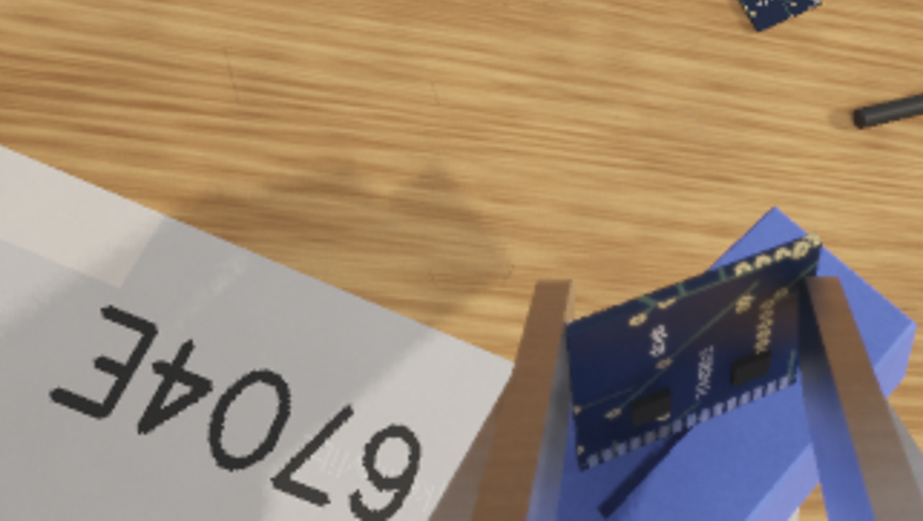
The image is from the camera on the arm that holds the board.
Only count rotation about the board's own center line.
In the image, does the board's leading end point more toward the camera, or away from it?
away
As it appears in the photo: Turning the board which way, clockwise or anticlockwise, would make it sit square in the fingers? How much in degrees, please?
clockwise, 20 degrees
